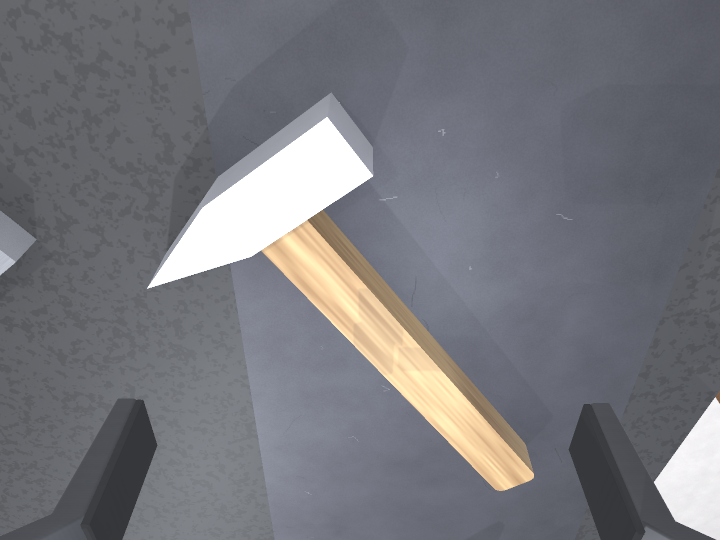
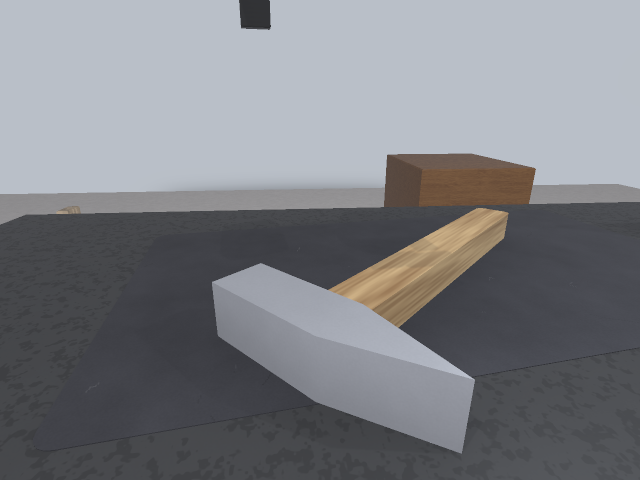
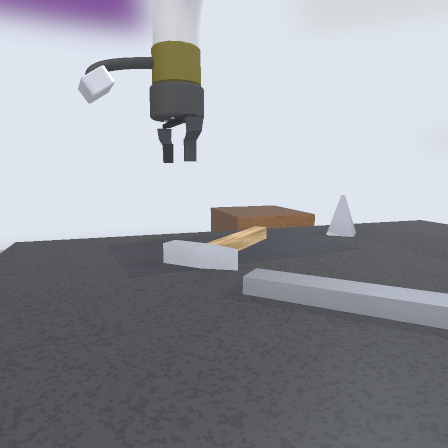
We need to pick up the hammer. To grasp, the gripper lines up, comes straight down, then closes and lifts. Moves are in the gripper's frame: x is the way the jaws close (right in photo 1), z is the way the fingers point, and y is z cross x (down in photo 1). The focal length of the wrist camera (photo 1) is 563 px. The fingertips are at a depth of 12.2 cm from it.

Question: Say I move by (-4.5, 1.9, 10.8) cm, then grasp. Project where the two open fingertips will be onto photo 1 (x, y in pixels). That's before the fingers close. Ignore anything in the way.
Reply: (133, 237) and (366, 238)

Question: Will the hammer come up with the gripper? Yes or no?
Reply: No
